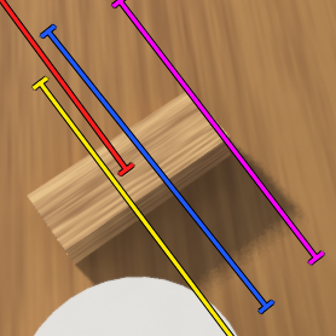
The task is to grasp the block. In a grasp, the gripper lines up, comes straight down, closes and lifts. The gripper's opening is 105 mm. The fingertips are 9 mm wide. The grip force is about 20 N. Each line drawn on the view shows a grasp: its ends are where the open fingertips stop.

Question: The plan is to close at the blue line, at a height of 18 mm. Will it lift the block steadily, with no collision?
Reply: No.
